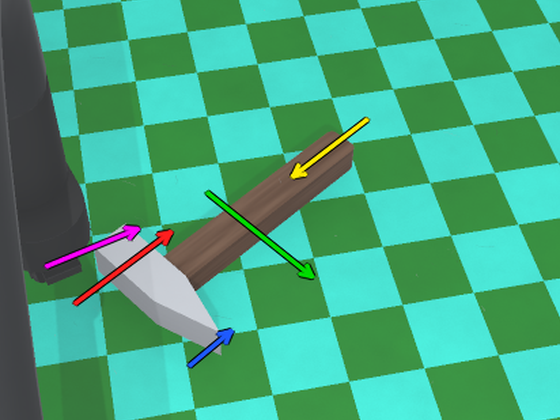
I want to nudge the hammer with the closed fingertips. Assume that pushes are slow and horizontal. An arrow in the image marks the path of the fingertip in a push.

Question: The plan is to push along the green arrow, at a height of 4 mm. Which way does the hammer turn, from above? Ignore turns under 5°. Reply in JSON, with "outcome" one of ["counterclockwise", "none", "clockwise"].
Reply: {"outcome": "clockwise"}
